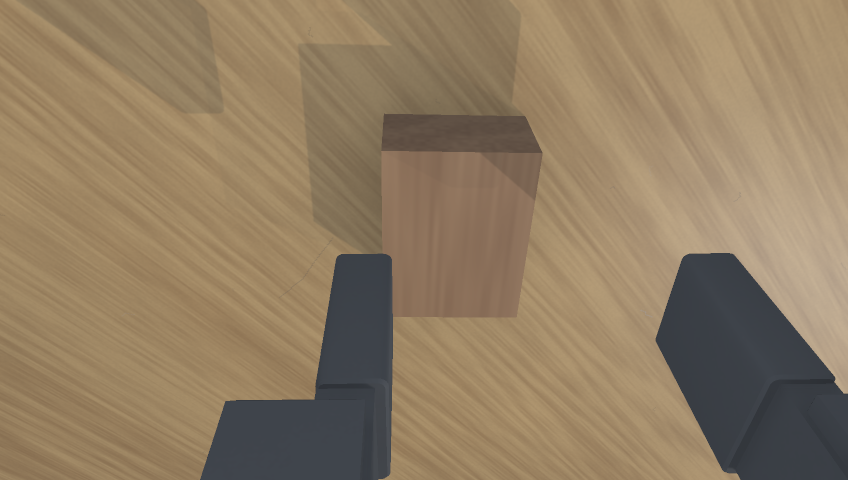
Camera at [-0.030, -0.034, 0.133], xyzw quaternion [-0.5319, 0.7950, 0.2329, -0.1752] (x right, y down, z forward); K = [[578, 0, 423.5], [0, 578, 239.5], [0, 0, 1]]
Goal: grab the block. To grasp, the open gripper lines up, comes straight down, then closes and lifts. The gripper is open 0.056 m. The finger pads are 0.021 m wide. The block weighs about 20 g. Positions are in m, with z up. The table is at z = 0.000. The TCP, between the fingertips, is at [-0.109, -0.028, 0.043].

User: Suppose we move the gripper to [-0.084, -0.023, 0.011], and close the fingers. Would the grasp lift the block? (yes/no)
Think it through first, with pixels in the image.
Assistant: Open fingertips: [327, 138] and [572, 139]
Their height above the table: 0.011 m
Way in: clear.
The fingers overlap it by 0.010 m from their tips.
Width at the pads: 0.034 m
Once gripped, the pads press on it head-on.
Weight: about 20 g
Center of mass: [452, 219], 0.019 m horizontally from the middle of where it's gripped
The pads can hold that.
Answer: yes
